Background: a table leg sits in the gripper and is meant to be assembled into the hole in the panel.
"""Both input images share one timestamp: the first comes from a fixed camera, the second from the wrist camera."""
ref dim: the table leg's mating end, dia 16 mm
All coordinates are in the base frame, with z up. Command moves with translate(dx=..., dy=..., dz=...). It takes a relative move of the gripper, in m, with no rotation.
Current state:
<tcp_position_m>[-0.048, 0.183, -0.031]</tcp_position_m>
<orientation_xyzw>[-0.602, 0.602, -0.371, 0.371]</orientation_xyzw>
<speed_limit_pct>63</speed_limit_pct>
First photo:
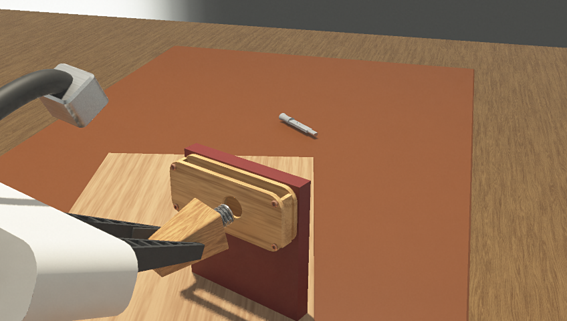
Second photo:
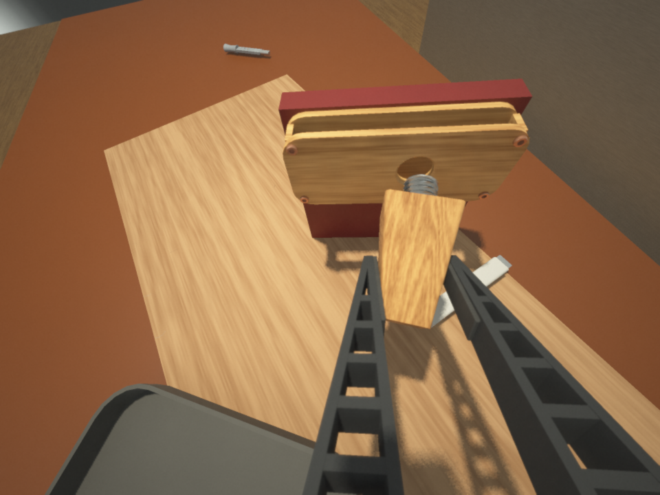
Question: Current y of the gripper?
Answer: 0.183
